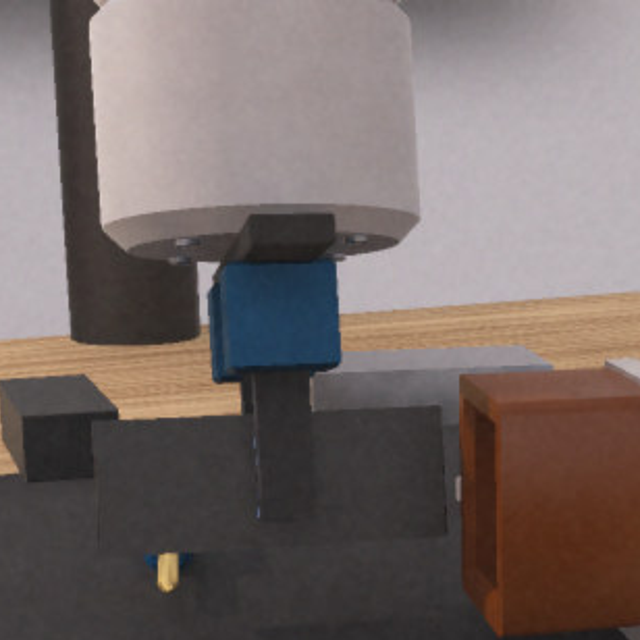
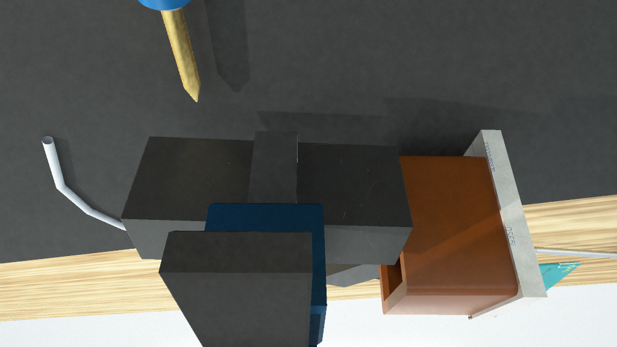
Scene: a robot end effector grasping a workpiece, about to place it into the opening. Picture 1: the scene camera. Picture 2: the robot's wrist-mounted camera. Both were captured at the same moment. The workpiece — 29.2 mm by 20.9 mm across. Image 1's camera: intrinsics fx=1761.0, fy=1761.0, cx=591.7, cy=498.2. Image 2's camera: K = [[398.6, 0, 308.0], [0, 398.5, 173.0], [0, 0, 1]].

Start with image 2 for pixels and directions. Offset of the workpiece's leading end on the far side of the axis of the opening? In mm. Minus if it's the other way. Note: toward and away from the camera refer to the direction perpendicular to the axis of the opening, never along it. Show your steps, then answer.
Image 2: leading end at [396, 204], opening at [386, 237]
Image 1: leading end at [438, 470], opening at [479, 501]
Let g be the gap along the axis, d the offset away from image 2's camera, and s the offset downward in image 2
s ≈ -10.8 mm
In image 2 it looks -3.2 mm out along the axis: 0.98 g + 0.21 d + 0.01 s = -3.2
In image 1 it looks -7.7 mm across the axis (down is positive): 0.58 d - 0.82 s = -7.7
Solving: g = 3.0 mm, d = -28.5 mm
=> -28.5

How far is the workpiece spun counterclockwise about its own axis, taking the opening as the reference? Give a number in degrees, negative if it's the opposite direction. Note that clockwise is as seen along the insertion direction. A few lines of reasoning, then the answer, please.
Across its leading end, its midline runs from [390, 169] to [404, 246]
Matched to the opening, that would run from [392, 164] to [401, 250]
So it's rolled about 12° counterclockwise
=> 12

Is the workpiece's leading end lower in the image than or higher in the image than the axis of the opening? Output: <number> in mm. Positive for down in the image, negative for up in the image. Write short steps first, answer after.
Leading end at [396, 204], opening at [386, 237]
Gap along the axis ≈ 2.9 mm
Pushed straight in, it lands at [406, 205]
Its miss has a component of 32.4 px up in the image
Scale that way ≈ 2.99 px/mm
Offset = 32.4 / 2.99 = 10.8 mm
=> -10.8

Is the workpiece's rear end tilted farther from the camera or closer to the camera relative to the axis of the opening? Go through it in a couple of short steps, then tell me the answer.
Leading end at [396, 204]
50 mm back along its center line: [229, 199]
If it were straight, that would be at [230, 204]
The difference has a component of 1.3 px closer to the camera
At about 0.62 px/mm, that's 1.3 / 0.62 = 2.1 mm
Its rear end leans asin(2.1 / 50) = 2° that way, so its leading end points farther from the camera
=> closer
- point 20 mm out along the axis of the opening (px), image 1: [385, 507]
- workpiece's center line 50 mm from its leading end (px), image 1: [213, 482]
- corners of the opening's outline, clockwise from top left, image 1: [465, 407], [493, 430], [495, 601], [467, 566]
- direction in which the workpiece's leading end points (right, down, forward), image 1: [0.97, -0.06, 0.22]
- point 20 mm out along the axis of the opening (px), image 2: [332, 237]
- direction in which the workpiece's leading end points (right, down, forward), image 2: [1.00, 0.04, 0.06]
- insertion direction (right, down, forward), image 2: [1.00, 0.01, 0.02]
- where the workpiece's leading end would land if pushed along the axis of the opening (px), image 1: [450, 469]
